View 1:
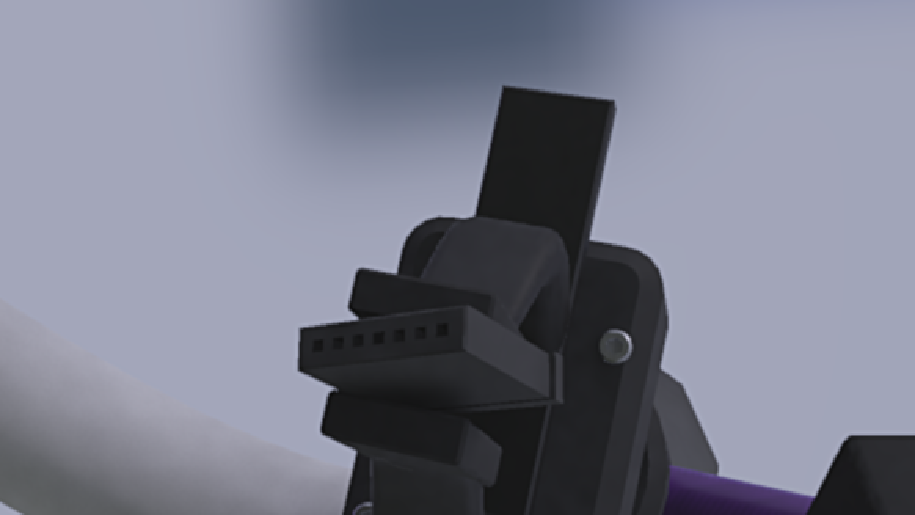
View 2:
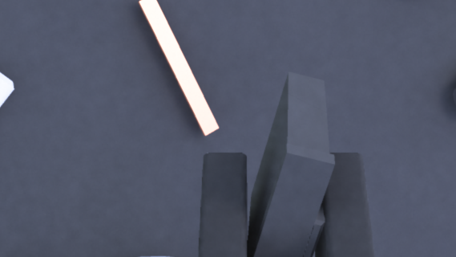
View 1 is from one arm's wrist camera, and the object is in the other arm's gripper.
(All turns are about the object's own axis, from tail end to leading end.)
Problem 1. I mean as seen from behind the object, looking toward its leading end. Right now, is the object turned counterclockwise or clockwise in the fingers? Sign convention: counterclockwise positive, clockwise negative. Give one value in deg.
-14.1

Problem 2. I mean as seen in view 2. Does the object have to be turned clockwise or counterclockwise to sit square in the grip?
Counterclockwise

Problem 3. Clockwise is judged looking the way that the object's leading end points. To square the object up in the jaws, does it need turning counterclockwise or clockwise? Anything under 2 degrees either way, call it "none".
Counterclockwise

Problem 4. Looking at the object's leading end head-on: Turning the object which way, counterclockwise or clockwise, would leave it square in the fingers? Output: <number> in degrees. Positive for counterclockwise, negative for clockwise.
-14.1
